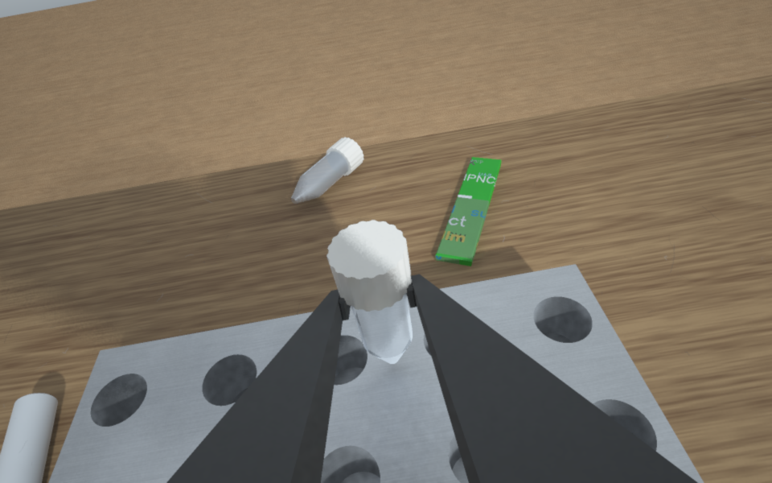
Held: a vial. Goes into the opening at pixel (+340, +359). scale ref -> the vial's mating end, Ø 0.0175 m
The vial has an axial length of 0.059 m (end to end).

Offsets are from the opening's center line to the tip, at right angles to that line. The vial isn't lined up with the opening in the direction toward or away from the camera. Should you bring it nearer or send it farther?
Farther
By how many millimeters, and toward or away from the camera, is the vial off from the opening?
10.0 mm toward the camera.
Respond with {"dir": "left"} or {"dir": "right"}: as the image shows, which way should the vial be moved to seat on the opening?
{"dir": "left"}
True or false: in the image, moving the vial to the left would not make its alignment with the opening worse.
True
